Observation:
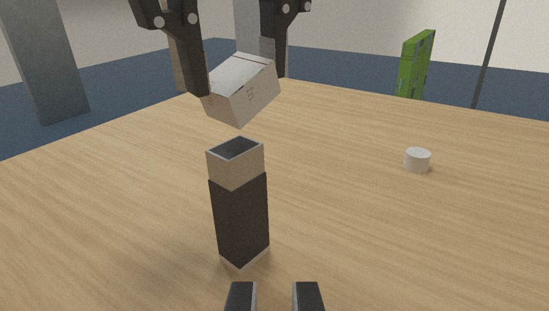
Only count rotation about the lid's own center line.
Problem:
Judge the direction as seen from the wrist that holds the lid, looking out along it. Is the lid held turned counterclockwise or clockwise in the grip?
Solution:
counterclockwise
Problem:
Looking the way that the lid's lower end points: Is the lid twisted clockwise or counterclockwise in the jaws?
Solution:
counterclockwise
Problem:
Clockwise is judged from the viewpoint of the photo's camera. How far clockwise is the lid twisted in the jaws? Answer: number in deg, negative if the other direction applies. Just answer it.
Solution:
-14
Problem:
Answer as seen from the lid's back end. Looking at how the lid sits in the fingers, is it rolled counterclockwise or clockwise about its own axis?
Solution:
counterclockwise
